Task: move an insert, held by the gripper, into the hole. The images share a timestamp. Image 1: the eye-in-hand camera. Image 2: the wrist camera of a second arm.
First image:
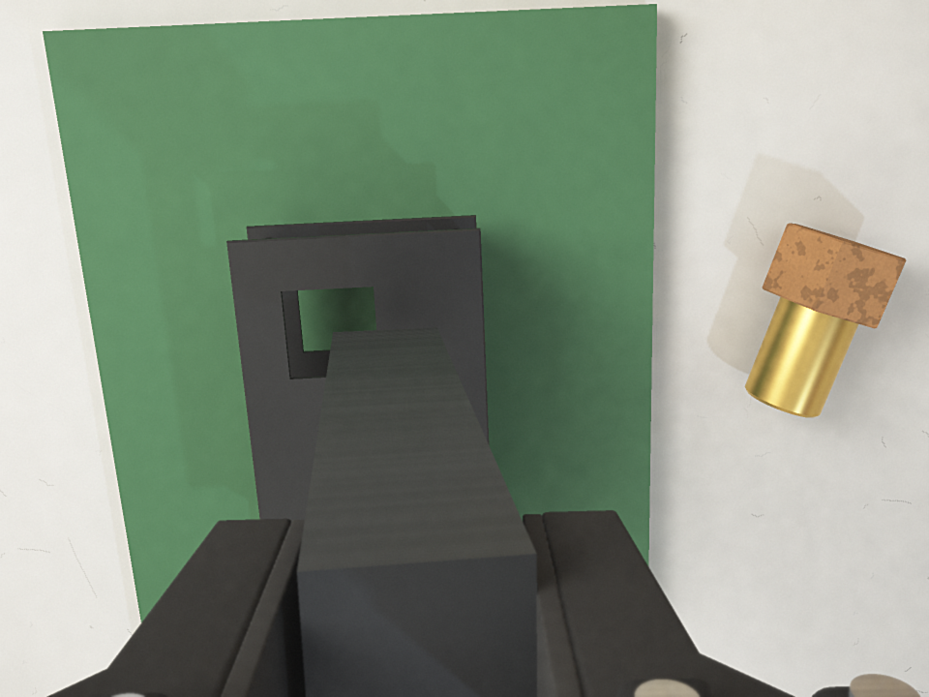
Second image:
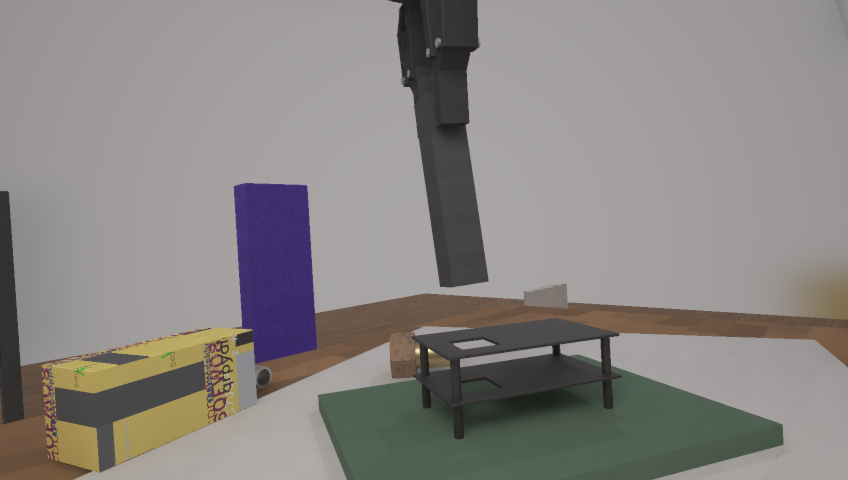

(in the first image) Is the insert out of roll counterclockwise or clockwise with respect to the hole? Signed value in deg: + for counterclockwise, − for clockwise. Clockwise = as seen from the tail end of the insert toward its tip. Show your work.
Across its tip, its midline runs from x=335, y=382 to x=438, y=377
Matched to the hole, that would run from x=336, y=383 to x=438, y=376
So it's rolled about 1° clockwise
=> -1
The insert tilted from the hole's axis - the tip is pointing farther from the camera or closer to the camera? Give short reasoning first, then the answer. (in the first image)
If it were straight, the insert would be seen about 18° from end-on
It's seen about 14° from end-on
Its tail end leans 18 - 14 = 4° closer to the camera, so its tip points farther from the camera
=> farther
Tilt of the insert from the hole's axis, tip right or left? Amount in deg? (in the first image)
left, 3°
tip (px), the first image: x=387, y=380
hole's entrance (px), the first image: x=331, y=333
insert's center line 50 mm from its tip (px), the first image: x=397, y=459
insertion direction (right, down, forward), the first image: [-0.03, -0.28, 0.96]
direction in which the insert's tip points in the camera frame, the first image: [-0.11, -0.21, 0.97]
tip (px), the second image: x=463, y=284
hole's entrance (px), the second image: x=473, y=342
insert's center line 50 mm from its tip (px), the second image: x=451, y=198
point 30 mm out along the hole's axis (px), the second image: x=470, y=287
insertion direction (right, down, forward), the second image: [0.06, 1.00, 0.01]
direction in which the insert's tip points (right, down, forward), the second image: [0.14, 0.99, -0.04]
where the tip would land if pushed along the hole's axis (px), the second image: x=466, y=337
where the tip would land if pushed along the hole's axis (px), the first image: x=393, y=341
